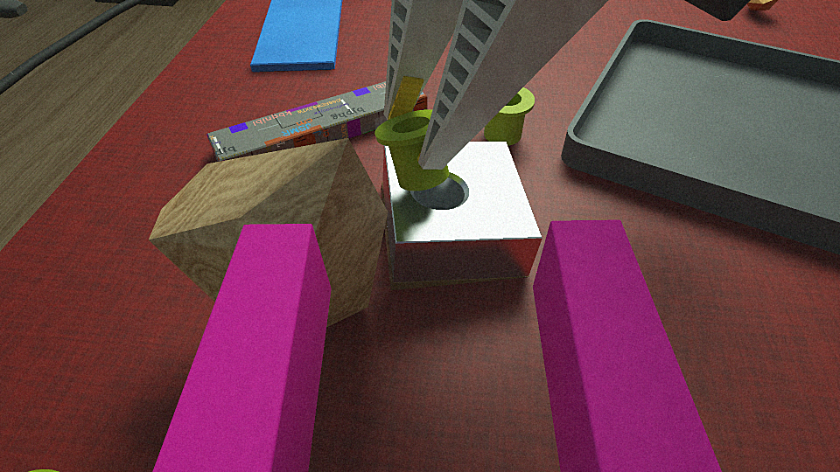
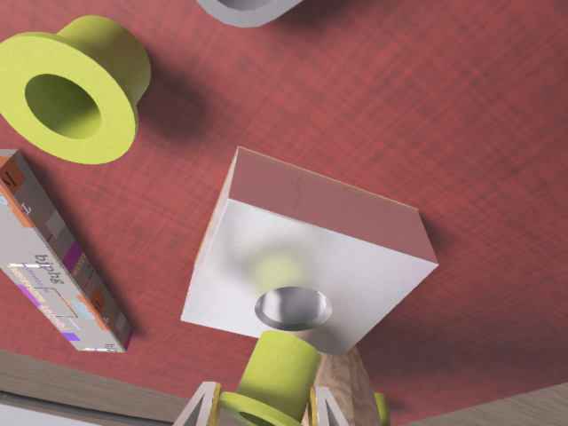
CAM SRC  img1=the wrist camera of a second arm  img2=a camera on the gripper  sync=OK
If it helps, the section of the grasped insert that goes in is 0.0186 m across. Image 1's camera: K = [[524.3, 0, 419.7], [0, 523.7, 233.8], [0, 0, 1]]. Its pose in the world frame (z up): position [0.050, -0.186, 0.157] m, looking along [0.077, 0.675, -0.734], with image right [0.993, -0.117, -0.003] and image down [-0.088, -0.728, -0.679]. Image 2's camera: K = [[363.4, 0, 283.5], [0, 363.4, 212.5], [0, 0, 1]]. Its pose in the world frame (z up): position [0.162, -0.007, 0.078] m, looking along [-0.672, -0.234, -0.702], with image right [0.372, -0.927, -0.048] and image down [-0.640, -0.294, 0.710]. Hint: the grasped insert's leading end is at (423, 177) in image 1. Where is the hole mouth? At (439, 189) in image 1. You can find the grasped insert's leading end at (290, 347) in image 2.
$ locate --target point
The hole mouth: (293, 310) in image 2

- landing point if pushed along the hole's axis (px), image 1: (422, 193)

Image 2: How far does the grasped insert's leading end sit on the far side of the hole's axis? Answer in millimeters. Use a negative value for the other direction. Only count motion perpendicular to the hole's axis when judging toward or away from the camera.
7.1

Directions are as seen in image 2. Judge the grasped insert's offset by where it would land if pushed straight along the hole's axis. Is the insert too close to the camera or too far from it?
Too far
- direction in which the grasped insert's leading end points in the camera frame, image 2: [0.36, -0.71, 0.60]
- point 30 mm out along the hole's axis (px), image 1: (448, 121)

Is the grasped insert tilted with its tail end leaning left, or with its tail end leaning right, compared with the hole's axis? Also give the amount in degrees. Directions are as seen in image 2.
20 degrees left

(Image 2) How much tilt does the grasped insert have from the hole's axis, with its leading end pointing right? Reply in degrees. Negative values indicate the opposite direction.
20

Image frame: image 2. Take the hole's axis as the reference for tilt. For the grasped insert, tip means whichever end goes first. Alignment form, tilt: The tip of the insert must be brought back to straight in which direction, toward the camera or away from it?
The tip must be brought back 8° away from the camera.
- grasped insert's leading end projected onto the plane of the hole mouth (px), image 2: (290, 324)
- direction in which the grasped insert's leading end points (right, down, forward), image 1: [0.22, 0.82, 0.53]
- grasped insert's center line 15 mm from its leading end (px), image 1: (414, 139)
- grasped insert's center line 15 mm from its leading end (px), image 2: (270, 400)

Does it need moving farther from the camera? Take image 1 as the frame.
Yes.
